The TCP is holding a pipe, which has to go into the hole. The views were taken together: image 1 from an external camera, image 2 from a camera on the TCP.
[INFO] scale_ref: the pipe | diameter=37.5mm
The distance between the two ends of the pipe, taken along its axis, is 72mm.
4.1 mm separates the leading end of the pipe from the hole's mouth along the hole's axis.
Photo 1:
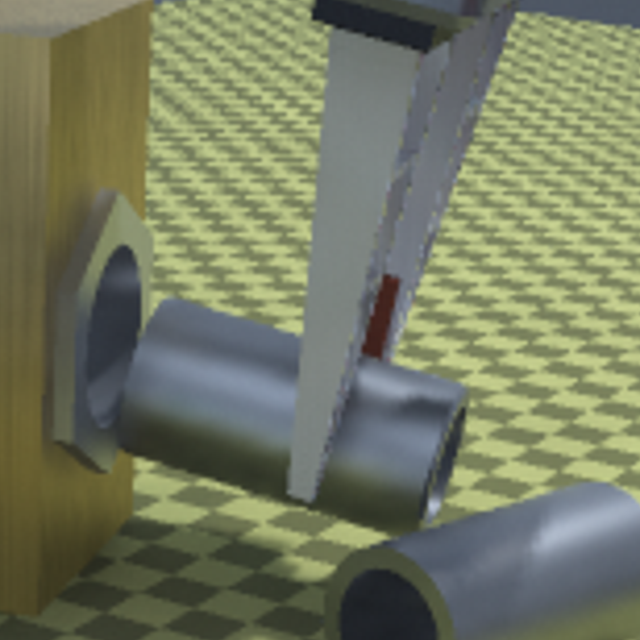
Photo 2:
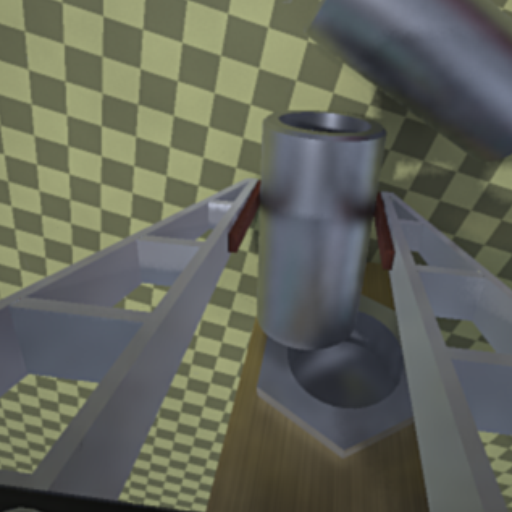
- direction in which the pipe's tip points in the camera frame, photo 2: [-0.08, 0.91, 0.40]
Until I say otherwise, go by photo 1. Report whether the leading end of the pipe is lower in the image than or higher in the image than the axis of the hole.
lower
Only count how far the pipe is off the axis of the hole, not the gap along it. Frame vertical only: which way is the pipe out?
Toward the bottom
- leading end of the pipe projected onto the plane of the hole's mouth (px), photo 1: (132, 373)
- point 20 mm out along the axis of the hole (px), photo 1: (201, 347)
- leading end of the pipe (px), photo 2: (306, 312)
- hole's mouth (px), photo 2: (345, 352)
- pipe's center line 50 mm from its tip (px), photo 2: (318, 188)
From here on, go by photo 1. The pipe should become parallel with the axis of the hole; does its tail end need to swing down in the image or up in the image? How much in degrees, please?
up, 9°
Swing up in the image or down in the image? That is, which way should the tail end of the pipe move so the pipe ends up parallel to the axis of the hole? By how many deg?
up, 9°
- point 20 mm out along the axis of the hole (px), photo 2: (350, 312)
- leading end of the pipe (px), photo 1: (149, 375)
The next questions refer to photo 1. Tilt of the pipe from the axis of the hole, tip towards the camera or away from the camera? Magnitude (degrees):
towards, 1°
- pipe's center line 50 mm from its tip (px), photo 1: (354, 438)
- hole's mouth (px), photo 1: (114, 336)
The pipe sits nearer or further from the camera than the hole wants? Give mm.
Further, 17.9 mm.
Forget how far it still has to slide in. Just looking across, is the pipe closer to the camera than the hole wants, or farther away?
farther away
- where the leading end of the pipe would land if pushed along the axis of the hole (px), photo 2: (306, 320)
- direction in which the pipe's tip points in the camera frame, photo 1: [-0.94, -0.30, 0.14]
